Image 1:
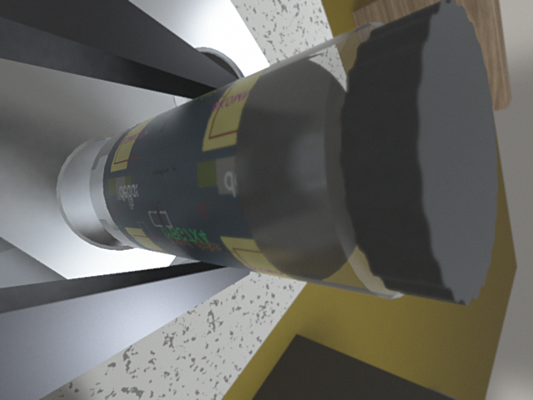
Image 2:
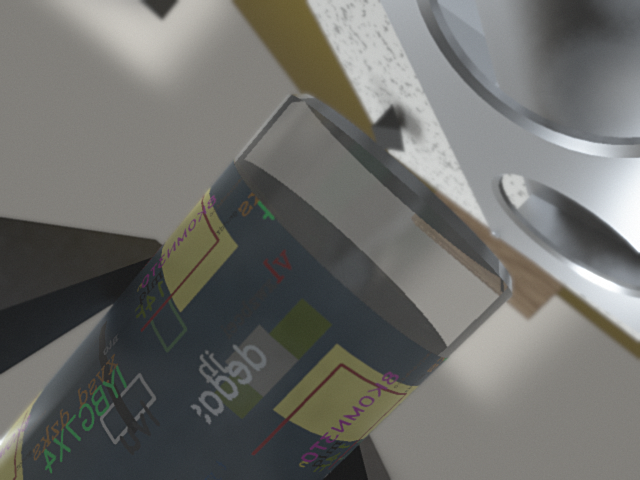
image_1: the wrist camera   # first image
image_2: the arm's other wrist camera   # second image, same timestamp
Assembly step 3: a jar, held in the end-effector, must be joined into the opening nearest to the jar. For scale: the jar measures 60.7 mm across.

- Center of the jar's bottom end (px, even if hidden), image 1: (155, 188)
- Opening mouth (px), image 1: (125, 192)
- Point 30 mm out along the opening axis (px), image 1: (145, 191)
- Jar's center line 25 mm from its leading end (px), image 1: (182, 185)
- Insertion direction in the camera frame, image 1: [-0.68, 0.00, 0.74]
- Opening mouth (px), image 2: (533, 41)
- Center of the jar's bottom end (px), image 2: (401, 188)
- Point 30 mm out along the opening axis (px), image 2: (427, 151)
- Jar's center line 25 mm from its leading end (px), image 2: (323, 272)
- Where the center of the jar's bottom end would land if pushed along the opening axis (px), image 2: (535, 48)
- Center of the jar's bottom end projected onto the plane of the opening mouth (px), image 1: (127, 189)

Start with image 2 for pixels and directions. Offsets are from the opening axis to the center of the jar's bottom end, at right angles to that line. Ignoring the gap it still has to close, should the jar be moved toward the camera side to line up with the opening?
Yes

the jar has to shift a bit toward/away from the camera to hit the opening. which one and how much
toward, 1 mm

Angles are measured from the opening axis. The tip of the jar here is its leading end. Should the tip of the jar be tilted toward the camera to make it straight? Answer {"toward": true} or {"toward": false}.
{"toward": false}

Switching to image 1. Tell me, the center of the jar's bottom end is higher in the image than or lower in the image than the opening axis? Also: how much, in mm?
1 mm higher
